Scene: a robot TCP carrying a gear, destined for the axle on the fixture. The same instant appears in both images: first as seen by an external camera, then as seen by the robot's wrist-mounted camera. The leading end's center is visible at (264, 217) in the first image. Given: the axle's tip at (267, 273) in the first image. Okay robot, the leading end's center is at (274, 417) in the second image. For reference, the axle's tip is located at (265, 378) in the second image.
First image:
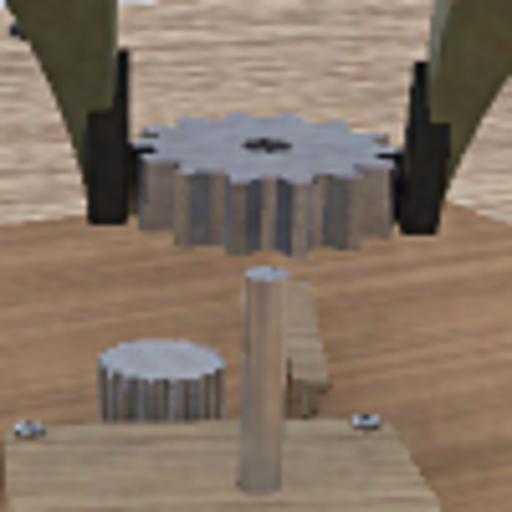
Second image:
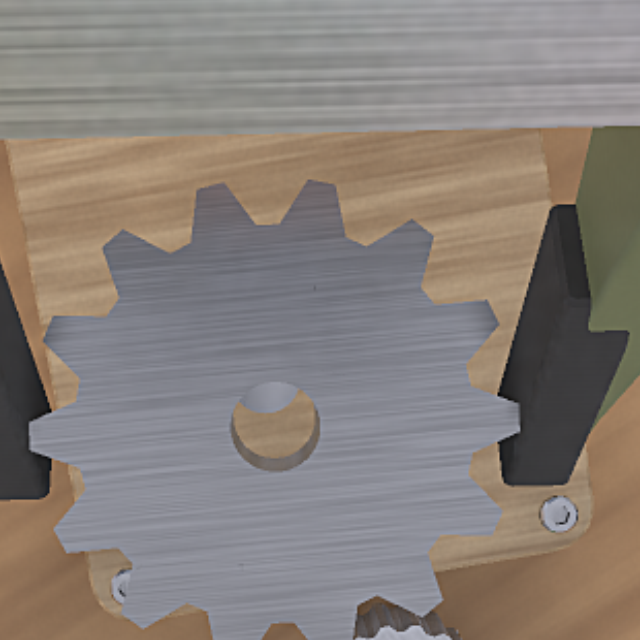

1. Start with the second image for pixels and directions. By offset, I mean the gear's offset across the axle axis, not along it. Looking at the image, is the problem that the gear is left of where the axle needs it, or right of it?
It's right of it.
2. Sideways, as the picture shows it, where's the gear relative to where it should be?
Too far right
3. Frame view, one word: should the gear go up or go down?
up
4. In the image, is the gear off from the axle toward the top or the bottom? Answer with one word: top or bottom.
bottom
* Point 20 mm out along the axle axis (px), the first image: (272, 159)
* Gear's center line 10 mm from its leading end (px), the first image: (266, 160)
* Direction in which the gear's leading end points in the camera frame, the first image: [-0.05, 0.96, 0.28]
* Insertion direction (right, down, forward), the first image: [-0.05, 0.96, 0.26]
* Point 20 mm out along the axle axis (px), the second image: (263, 390)
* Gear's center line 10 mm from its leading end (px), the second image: (275, 424)
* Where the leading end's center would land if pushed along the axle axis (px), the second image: (274, 410)
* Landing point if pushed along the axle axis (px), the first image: (261, 267)
